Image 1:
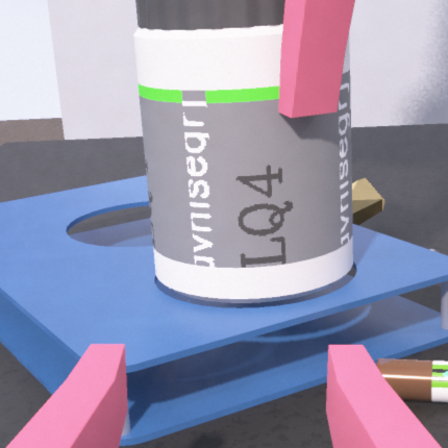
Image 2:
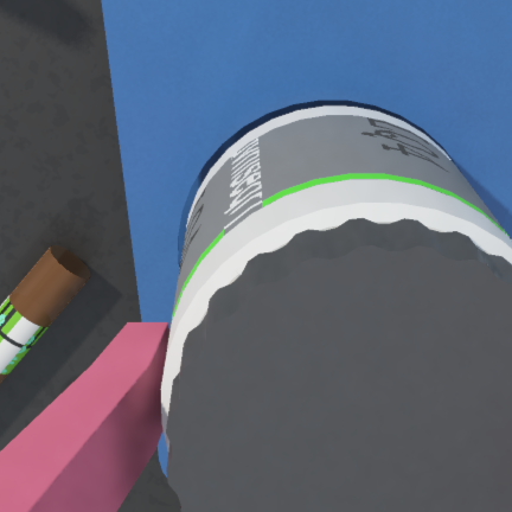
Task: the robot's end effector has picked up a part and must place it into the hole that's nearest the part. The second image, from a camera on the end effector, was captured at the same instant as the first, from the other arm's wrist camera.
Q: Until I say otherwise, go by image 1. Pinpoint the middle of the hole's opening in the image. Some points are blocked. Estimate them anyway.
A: (255, 271)
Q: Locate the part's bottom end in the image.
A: (254, 270)
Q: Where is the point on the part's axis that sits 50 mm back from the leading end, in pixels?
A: (244, 103)
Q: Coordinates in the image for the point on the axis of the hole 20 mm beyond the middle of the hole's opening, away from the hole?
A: (251, 207)
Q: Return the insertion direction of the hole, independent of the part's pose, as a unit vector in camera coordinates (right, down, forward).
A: [0.07, 0.93, 0.35]
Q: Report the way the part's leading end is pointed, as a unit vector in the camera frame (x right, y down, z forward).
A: [0.06, 0.93, 0.35]
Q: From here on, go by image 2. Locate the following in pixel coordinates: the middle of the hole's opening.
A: (330, 250)
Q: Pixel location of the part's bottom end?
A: (333, 250)
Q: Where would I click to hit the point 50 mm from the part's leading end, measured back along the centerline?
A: (357, 347)
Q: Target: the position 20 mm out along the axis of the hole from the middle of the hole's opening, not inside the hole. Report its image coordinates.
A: (338, 283)
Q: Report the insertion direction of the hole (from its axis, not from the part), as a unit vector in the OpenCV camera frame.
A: [-0.10, -0.32, 0.94]
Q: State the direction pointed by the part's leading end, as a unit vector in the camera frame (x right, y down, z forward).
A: [-0.10, -0.32, 0.94]
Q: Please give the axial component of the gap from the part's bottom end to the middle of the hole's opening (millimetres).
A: 0.2 mm
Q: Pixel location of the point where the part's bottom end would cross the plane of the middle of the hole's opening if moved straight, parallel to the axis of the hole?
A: (333, 250)
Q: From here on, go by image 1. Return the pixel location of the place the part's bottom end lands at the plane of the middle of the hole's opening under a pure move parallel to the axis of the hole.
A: (254, 270)
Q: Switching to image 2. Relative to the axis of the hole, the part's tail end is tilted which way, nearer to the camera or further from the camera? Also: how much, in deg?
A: further, 0.1°
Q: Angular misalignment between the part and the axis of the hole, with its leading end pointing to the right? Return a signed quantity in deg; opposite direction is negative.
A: 0.1
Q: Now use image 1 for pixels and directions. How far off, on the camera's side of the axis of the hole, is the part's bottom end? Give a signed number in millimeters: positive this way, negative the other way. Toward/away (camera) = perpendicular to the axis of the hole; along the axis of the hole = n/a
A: -0.5
